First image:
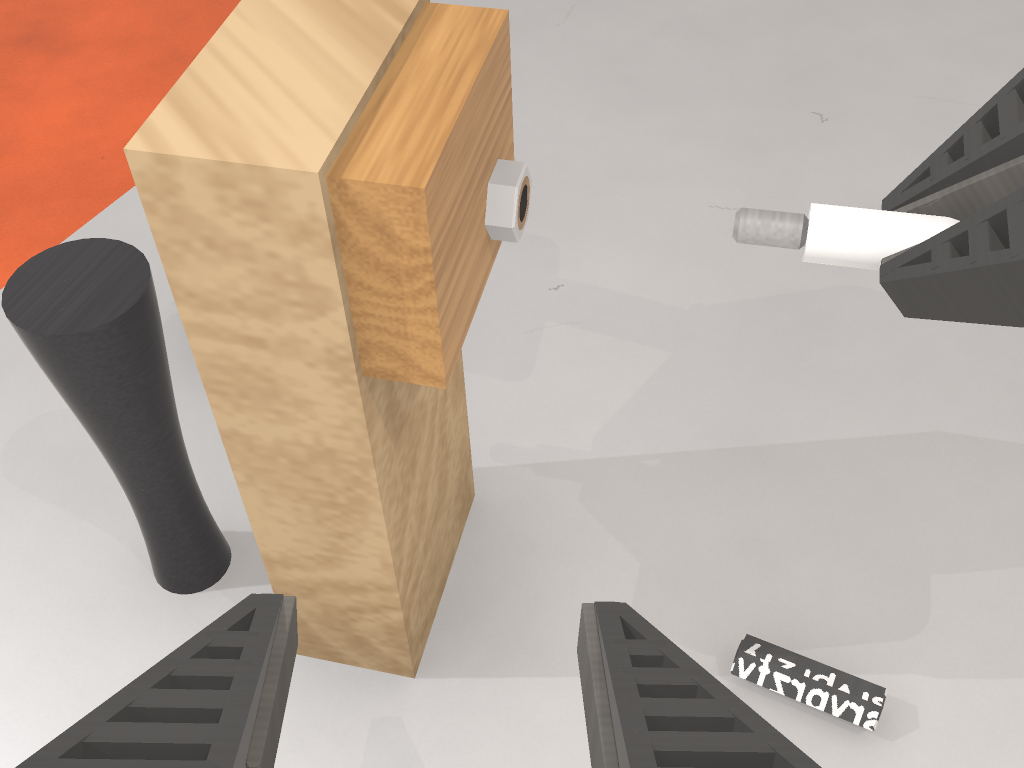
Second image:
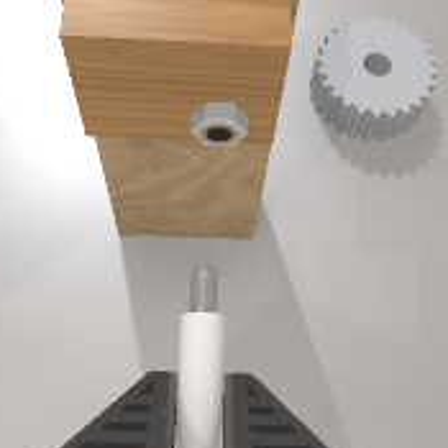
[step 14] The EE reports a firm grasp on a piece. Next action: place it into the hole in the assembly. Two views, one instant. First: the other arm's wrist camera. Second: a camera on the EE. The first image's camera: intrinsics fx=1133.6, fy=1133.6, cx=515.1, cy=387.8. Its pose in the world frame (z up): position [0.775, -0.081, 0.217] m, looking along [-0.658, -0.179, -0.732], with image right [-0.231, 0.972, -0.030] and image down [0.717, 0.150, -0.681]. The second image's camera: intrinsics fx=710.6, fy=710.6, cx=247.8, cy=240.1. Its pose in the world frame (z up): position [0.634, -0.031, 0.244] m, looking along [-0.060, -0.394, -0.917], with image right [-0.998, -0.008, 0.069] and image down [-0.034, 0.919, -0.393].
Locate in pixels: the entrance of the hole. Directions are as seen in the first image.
(523, 203)
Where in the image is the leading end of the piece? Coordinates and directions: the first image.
(734, 224)
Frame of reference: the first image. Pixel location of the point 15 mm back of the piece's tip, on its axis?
(833, 235)
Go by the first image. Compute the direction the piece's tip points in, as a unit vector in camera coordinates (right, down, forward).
[-0.97, -0.14, 0.19]
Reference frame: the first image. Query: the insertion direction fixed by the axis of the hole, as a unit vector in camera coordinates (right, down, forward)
[-0.97, -0.15, 0.18]
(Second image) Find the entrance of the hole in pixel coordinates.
(219, 134)
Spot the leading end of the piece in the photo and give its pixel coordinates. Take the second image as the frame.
(204, 268)
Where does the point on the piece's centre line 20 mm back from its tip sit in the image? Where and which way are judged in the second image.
(201, 362)
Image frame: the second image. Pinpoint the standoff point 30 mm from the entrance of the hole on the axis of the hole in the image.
(215, 255)
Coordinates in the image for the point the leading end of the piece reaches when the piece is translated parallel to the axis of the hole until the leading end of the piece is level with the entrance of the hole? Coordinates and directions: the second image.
(209, 127)
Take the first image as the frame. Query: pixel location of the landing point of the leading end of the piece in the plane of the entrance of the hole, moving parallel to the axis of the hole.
(519, 198)
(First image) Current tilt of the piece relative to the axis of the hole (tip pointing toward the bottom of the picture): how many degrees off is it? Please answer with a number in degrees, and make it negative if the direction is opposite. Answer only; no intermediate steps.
1
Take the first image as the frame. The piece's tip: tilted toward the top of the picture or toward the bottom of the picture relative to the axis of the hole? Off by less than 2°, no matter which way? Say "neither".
neither
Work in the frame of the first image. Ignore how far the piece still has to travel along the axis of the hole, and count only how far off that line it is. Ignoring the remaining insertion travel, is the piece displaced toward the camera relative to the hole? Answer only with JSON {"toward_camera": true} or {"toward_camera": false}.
{"toward_camera": true}
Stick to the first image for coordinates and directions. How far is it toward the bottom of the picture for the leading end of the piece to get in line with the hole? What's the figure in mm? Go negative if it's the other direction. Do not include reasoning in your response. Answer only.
1
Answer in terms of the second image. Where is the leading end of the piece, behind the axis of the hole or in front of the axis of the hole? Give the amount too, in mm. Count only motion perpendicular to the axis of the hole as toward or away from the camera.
3 mm in front
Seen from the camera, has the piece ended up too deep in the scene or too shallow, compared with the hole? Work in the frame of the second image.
Too shallow
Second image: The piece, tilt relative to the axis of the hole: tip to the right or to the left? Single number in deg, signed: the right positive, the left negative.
0
